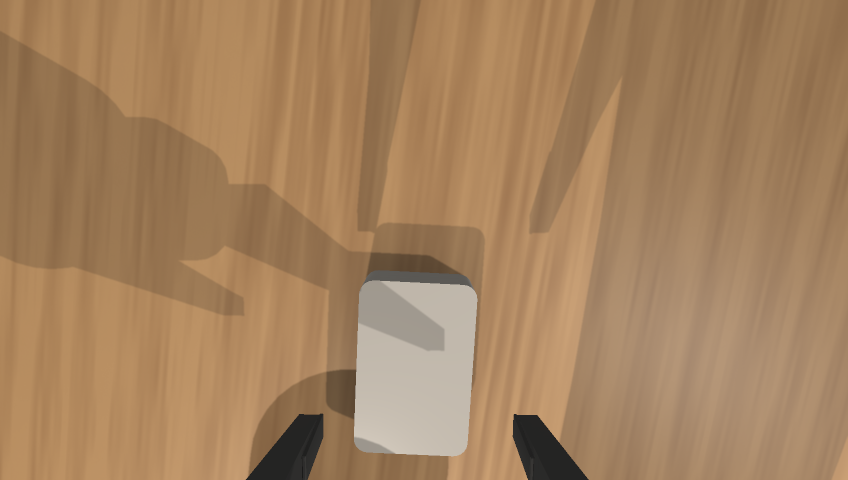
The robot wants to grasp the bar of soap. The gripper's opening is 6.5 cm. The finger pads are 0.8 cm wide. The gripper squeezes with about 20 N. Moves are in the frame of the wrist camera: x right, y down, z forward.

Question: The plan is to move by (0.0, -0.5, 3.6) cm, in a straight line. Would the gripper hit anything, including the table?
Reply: No

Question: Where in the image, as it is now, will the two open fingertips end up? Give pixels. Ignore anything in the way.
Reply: (340, 381) and (496, 382)

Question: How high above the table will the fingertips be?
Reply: 2.8 cm
